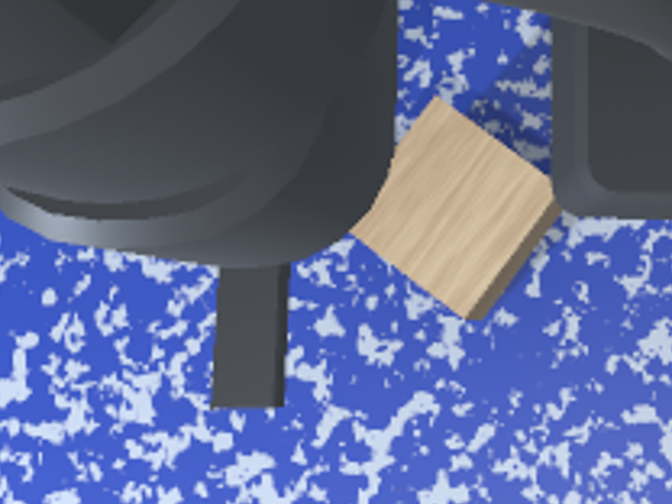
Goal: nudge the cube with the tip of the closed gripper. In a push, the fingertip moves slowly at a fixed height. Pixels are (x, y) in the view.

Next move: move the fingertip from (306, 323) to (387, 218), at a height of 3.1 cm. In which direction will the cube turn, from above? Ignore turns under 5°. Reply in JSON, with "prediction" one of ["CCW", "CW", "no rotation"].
{"prediction": "CW"}
